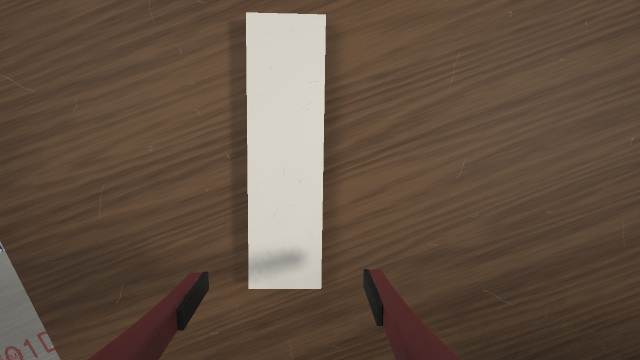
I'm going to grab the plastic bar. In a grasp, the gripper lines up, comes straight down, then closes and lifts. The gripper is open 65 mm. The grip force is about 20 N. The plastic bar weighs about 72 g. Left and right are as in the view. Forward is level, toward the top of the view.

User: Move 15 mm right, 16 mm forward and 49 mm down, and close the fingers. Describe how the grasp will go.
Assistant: A finger hits the plastic bar on the way in.

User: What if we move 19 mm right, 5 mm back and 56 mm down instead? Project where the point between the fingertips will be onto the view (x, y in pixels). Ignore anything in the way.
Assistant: (326, 247)
